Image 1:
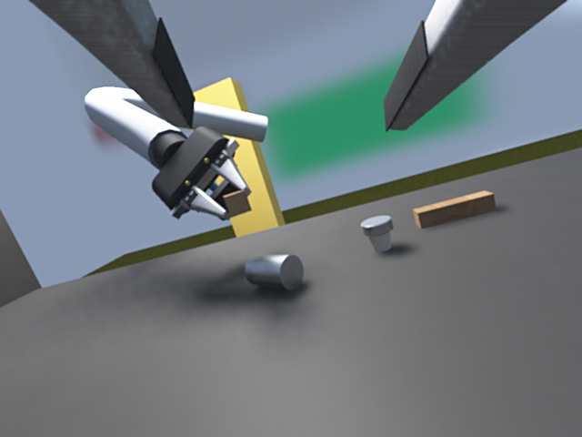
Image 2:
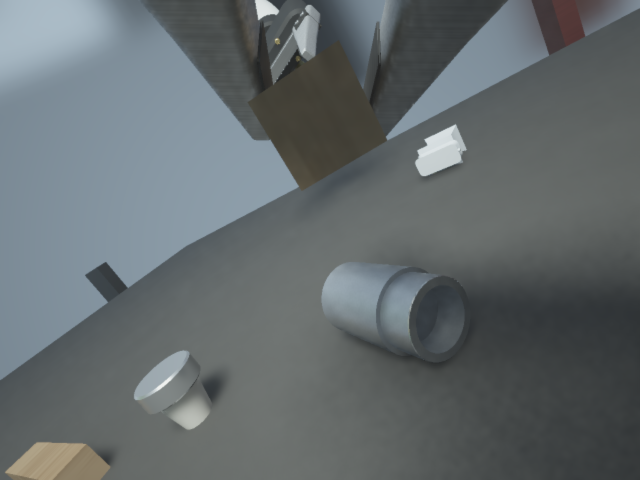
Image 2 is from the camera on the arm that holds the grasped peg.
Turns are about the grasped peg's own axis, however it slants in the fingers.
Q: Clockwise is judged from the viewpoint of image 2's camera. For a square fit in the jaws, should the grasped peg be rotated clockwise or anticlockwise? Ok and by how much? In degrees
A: 32 degrees clockwise
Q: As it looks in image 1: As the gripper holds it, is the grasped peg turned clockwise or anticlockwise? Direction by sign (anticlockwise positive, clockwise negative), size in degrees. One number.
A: -32
